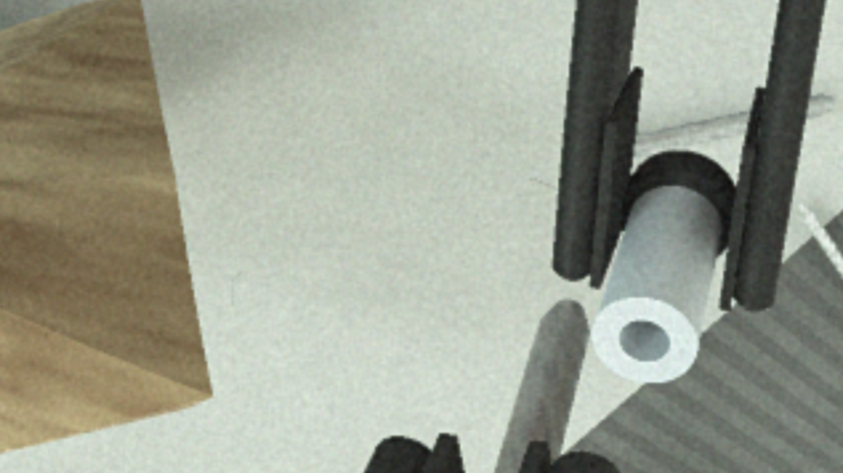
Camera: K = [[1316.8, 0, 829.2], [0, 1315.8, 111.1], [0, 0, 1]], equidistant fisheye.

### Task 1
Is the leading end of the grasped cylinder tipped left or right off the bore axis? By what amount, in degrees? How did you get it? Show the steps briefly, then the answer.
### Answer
Leading end at (569, 312)
10 mm back along its center line: (551, 377)
If it were straight, that would be at (546, 376)
The difference has a component of 4.7 px right
At about 11.17 px/mm, that's 4.7 / 11.17 = 0.4 mm
Its tail end leans asin(0.4 / 10) = 2° that way, so its leading end points left
So: Left, 2°

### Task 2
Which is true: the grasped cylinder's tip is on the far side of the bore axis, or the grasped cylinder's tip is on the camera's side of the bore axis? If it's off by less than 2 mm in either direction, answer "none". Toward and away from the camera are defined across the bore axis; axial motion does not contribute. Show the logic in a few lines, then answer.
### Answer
Leading end at (569, 312), bore at (644, 341)
Gap along the axis ≈ 18.7 mm
Pushed straight in, it lands at (605, 211)
Its miss has a component of 111.6 px towards the camera
Scale that way ≈ 7.32 px/mm
Offset = 111.6 / 7.32 = 15.2 mm
So: Camera's side

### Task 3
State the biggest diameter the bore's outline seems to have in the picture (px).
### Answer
52 px

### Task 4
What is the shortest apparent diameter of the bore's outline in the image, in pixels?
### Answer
41 px

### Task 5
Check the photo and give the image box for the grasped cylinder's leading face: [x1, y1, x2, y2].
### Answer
[553, 298, 585, 325]

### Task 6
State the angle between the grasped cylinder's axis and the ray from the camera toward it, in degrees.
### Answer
37°

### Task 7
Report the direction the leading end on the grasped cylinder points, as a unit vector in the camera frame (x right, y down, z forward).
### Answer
[0.00, -0.45, 0.89]
